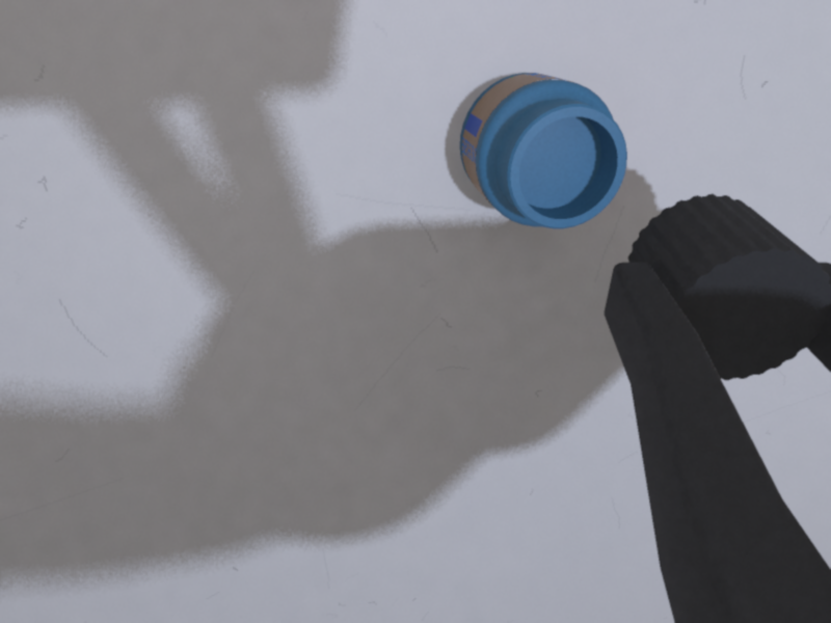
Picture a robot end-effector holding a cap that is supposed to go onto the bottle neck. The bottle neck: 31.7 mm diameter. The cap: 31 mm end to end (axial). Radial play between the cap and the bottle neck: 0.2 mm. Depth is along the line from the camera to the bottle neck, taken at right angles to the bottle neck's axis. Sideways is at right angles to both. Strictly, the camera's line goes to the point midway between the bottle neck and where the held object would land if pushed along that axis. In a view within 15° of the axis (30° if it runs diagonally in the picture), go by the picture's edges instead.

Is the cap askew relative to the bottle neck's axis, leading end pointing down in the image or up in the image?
Up
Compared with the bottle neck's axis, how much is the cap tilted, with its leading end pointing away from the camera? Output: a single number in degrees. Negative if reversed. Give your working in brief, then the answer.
If it were straight, the cap would be seen about 40° from end-on
It's seen about 37° from end-on
Its tail end leans 40 - 37 = 3° towards the camera, so its leading end points away from the camera
=> 3
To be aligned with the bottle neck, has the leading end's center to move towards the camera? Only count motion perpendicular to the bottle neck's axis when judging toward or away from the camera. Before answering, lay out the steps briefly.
Leading end at (694, 256), bottle neck at (568, 169)
Gap along the axis ≈ 5.3 mm
Pushed straight on, it lands at (683, 249)
Its miss has a component of 139.3 px away from the camera
Scale that way ≈ 3.21 px/mm
Offset = 139.3 / 3.21 = 43.4 mm
=> Yes
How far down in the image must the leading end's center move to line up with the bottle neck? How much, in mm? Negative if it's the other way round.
-1.5
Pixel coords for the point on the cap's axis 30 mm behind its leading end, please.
(747, 317)
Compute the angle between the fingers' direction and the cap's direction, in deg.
0°
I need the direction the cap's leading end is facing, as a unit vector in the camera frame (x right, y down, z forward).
[0.00, -0.55, 0.84]
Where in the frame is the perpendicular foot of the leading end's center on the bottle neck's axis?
(577, 175)
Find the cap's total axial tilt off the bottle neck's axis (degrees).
10°
